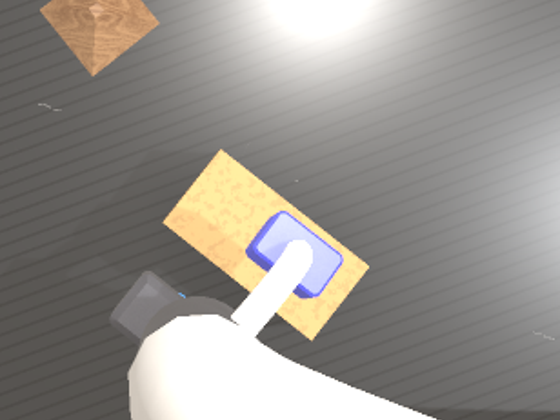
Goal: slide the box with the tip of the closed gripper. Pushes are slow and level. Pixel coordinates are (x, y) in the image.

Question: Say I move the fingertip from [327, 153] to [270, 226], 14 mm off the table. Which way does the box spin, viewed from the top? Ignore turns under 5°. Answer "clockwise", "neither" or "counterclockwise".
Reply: neither
